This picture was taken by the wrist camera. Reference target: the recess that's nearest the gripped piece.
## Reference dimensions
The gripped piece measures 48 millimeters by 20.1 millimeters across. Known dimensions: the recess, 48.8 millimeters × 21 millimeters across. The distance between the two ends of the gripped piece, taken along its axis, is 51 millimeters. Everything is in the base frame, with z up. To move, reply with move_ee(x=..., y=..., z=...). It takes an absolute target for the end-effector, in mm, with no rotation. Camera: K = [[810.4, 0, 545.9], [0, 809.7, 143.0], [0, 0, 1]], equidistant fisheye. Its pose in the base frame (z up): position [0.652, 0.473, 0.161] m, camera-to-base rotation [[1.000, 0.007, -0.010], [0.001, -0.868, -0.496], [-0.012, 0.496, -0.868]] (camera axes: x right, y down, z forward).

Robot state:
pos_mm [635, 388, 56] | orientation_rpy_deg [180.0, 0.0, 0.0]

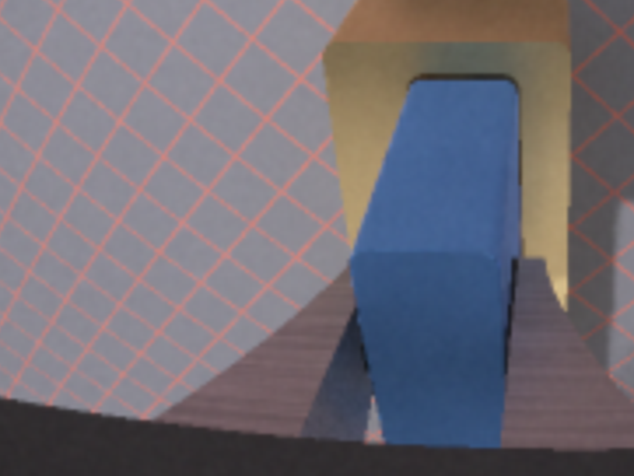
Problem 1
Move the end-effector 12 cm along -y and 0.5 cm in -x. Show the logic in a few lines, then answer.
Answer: Now at [635, 388, 56]
Move by [-5, -120, 0]
x: 635 - 5 = 630
y: 388 - 120 = 268
z: 56 + 0 = 56
Answer: move_ee(x=630, y=268, z=56)
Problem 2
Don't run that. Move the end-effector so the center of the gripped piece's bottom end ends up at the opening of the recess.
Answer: move_ee(x=635, y=388, z=55)
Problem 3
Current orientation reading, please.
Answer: [180.0, 0.0, 0.0]
